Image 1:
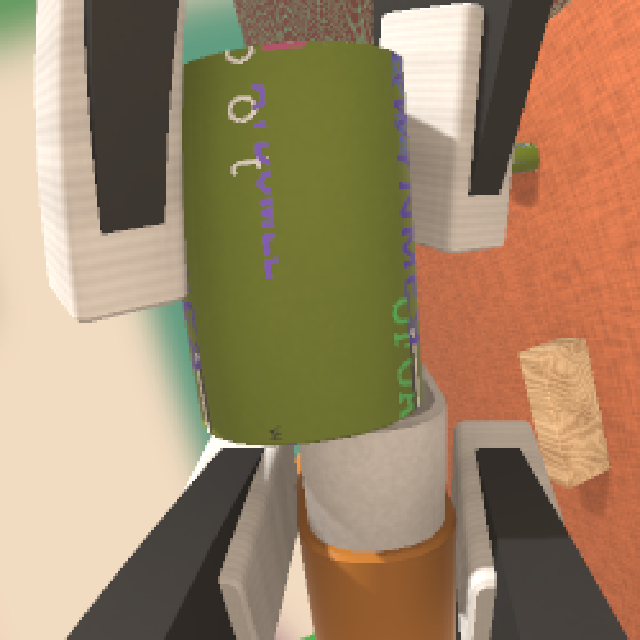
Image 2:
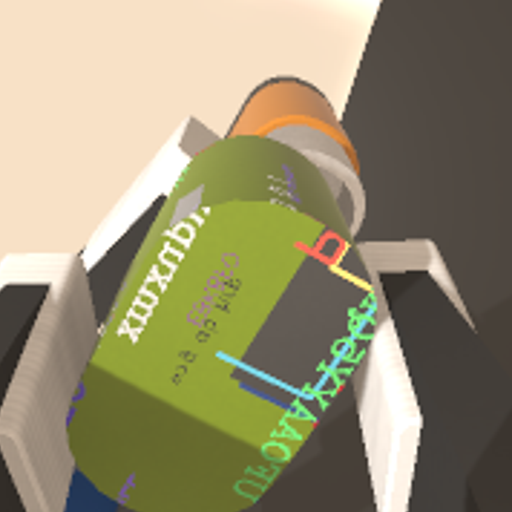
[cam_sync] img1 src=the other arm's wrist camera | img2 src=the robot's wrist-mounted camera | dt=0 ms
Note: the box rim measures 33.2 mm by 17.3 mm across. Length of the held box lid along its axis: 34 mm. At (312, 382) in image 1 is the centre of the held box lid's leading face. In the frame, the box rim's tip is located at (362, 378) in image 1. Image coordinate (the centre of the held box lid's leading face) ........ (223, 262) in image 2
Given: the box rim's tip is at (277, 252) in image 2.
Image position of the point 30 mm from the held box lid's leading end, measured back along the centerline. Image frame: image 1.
(288, 126)
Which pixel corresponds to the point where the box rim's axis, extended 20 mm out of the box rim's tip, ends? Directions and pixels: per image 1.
(356, 220)
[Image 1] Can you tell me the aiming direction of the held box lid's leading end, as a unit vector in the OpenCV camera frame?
[0.06, 0.94, 0.33]
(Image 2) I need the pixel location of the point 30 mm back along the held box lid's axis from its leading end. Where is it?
(214, 363)
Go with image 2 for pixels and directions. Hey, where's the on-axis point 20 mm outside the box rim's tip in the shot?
(283, 320)
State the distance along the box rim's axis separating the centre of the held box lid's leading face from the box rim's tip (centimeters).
0.16 cm
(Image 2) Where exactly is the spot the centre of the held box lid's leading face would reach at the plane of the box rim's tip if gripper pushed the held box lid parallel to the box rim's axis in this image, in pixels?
(223, 258)
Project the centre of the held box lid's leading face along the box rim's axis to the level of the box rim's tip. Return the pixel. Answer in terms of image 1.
(313, 395)
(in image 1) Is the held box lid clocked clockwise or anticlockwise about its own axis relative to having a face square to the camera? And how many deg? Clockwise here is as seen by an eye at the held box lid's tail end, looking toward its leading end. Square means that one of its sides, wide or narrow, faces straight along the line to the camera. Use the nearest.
clockwise, 1°
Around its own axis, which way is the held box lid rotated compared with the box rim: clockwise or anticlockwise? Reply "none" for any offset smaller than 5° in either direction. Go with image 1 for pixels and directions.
none
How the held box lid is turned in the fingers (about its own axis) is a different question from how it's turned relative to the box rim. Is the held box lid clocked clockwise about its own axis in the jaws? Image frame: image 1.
yes
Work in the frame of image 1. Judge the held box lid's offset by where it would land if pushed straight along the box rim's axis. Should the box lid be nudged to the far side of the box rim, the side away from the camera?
Yes
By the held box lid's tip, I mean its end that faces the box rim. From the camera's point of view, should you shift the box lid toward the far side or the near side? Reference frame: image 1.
The far side
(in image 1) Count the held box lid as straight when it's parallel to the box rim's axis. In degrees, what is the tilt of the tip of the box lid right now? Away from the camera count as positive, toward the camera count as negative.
-4°
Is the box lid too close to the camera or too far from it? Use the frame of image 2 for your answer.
Too far
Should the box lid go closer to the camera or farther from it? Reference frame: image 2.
Closer
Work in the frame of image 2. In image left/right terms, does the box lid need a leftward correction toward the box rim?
No
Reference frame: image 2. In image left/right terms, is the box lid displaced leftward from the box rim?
Yes
